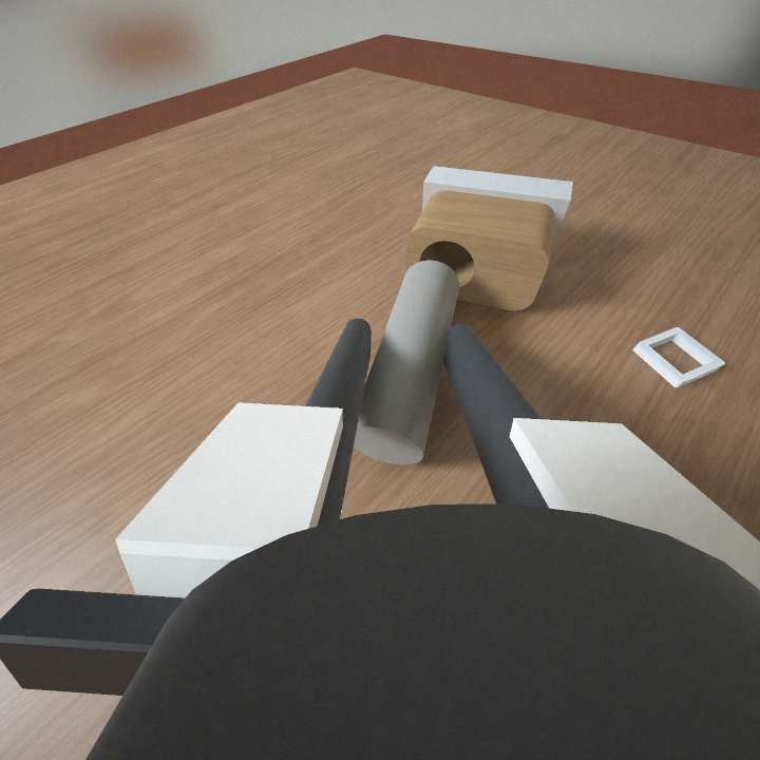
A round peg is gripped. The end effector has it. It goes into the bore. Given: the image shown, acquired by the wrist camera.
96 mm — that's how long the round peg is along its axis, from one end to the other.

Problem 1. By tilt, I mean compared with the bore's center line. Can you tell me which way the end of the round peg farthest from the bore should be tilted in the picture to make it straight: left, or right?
Left
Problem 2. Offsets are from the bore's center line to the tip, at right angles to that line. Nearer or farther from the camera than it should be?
farther
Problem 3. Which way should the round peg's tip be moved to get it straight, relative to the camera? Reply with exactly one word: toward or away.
toward
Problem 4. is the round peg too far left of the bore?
yes
